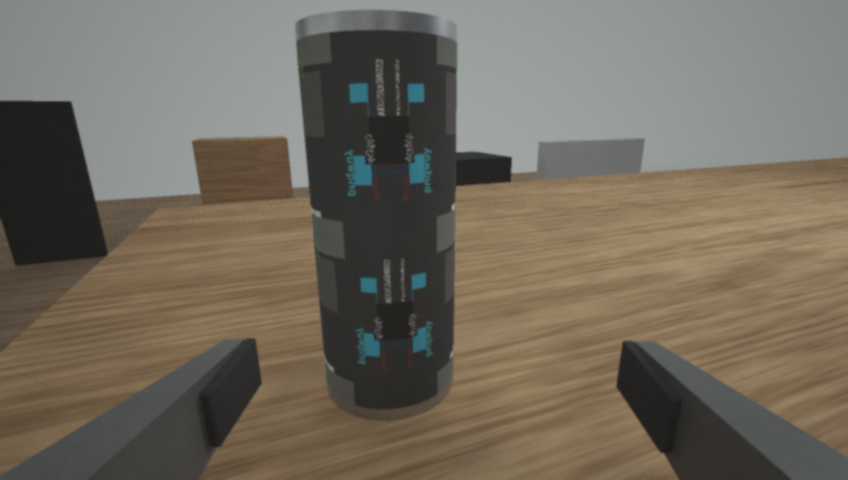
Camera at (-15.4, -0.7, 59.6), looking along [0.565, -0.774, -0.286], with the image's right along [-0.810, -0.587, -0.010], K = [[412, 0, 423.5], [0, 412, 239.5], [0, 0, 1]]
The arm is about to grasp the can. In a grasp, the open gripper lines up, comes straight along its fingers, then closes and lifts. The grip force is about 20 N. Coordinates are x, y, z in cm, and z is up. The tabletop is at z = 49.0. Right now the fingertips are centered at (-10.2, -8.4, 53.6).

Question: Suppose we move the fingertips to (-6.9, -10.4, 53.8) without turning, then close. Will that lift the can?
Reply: No
